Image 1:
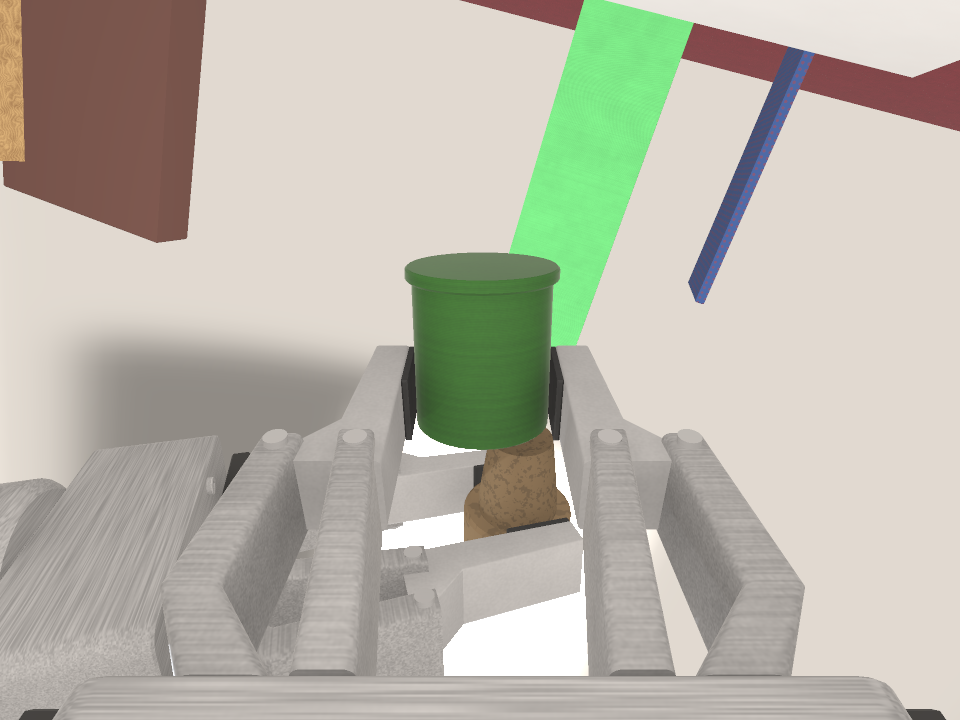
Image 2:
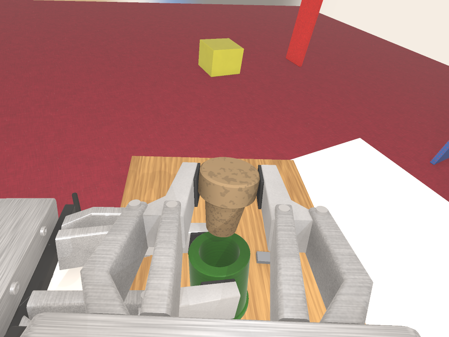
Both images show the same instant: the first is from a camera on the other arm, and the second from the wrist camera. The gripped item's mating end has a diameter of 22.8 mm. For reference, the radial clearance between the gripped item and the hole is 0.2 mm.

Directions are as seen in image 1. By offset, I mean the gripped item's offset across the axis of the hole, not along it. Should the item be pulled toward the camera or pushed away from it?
pulled

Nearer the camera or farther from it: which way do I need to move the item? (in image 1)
Nearer the camera.

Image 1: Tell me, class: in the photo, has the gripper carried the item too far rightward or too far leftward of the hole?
It has carried it too far rightward.

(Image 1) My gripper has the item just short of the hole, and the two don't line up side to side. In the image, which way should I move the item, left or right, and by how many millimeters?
Left, 10.8 mm

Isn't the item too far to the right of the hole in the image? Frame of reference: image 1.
Yes

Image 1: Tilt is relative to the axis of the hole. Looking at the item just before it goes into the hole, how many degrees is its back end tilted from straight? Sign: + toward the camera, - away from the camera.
-6°

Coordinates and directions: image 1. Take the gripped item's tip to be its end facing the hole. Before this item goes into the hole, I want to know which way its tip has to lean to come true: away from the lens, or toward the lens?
Away from the lens
